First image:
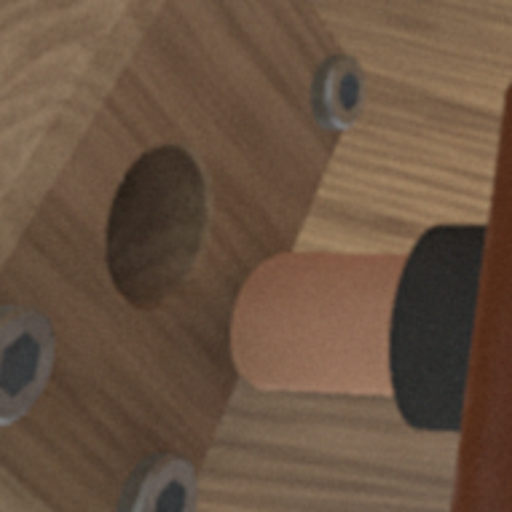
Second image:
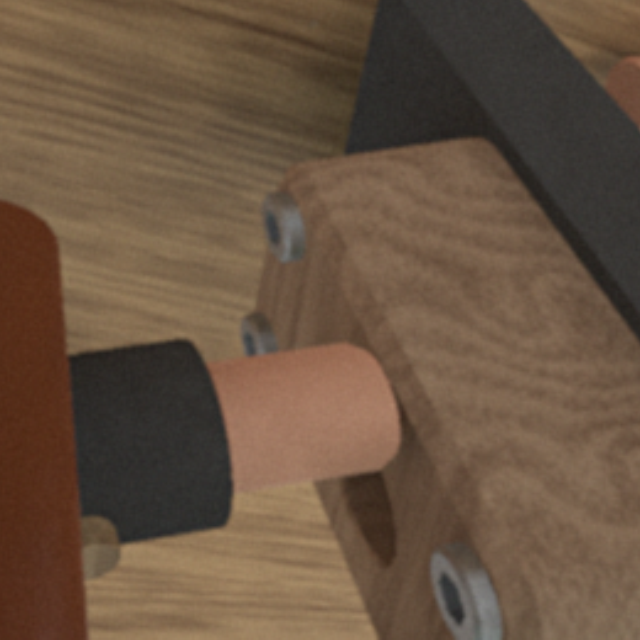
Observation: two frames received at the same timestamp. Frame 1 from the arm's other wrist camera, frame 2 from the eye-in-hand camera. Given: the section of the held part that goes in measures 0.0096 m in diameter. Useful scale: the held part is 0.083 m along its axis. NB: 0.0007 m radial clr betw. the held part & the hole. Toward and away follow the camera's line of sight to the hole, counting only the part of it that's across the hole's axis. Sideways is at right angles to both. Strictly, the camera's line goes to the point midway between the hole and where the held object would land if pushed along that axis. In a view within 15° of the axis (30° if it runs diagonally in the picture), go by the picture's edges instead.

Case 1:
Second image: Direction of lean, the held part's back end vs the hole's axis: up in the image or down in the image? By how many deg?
1.2° up
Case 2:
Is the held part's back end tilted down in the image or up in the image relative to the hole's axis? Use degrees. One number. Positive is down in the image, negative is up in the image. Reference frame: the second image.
-1.2
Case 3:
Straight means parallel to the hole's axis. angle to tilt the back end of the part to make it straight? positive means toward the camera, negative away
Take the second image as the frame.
-2.5°
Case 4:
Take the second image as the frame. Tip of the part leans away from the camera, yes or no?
Yes
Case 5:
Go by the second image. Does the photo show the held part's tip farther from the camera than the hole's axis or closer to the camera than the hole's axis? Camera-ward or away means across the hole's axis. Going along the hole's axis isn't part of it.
closer
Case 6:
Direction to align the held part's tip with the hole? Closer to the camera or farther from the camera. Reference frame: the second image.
farther
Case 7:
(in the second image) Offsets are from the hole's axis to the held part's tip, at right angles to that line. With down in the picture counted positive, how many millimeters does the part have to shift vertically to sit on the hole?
6.4 mm
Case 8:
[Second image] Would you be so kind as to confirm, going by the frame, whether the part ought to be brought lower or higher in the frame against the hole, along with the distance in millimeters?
Lower, 6.4 mm
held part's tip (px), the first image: (262, 319)
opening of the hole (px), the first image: (162, 222)
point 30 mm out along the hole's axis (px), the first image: (506, 209)
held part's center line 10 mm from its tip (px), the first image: (368, 321)
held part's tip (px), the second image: (373, 403)
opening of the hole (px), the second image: (363, 492)
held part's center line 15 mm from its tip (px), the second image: (210, 428)
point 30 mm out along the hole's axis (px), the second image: (47, 554)
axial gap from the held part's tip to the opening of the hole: 1.4 mm
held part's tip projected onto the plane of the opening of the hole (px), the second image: (389, 400)
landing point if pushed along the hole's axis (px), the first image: (247, 319)
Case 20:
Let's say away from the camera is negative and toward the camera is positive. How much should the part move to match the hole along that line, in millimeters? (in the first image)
+12.0 mm
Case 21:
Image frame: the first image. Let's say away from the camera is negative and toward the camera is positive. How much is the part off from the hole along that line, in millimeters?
-12.0 mm
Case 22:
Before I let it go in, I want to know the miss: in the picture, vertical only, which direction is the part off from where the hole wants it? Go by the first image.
Down
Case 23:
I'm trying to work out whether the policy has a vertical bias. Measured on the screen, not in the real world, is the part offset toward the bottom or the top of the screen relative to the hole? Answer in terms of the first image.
Bottom
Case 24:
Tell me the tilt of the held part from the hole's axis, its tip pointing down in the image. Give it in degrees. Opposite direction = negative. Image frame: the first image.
-1.4
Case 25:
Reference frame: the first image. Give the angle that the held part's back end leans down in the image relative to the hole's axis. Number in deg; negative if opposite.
1.4
